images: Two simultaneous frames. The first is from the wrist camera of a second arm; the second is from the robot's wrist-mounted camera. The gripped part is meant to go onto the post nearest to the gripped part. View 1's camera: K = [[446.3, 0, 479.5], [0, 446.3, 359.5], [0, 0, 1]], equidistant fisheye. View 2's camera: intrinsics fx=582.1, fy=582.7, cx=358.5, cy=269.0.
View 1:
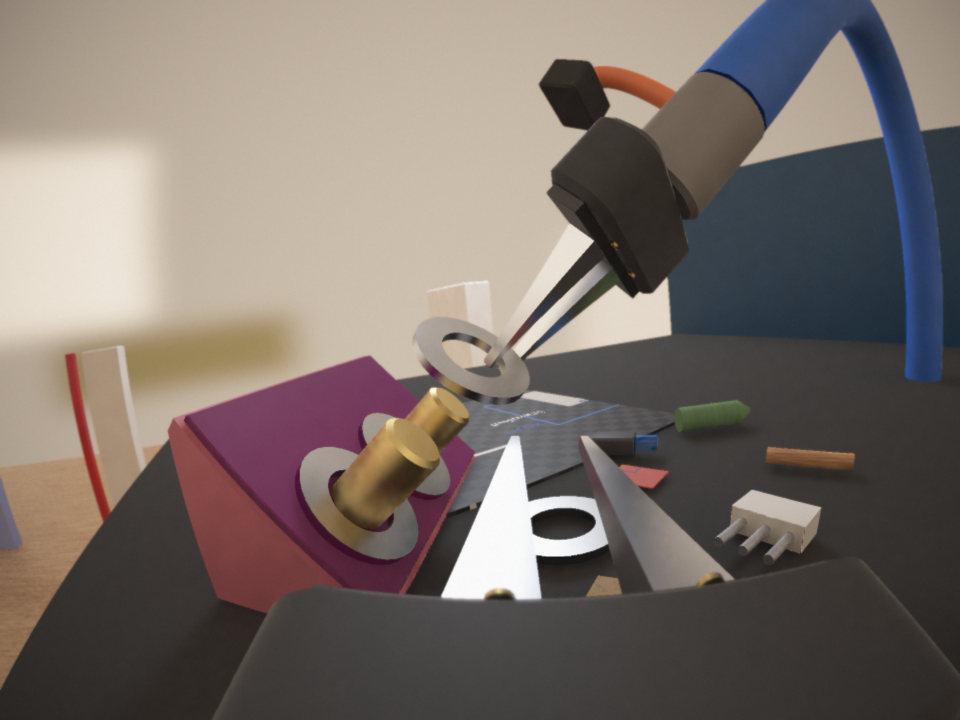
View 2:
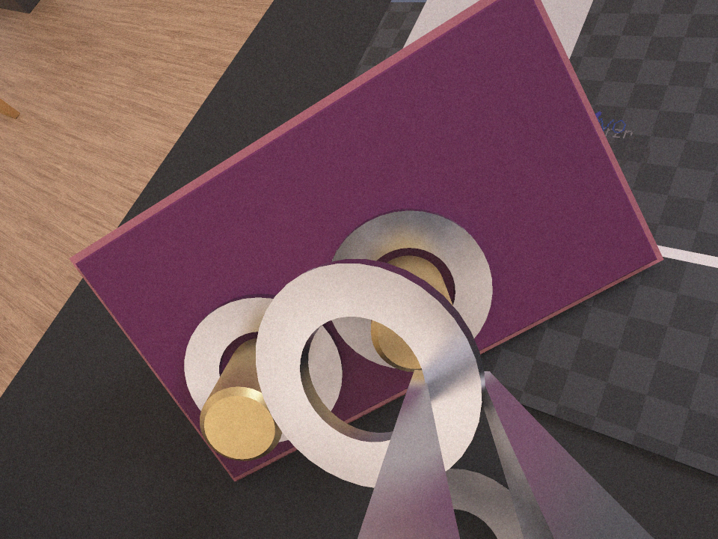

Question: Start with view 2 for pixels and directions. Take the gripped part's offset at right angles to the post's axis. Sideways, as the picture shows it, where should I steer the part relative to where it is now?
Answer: Further right
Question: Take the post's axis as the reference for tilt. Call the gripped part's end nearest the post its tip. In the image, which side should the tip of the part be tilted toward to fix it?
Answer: Left
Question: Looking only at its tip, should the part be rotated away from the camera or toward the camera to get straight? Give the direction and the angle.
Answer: Toward the camera, 2°
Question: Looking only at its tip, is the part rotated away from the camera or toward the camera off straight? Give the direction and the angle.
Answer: Away from the camera, 2°
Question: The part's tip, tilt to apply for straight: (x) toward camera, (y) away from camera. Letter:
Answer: x
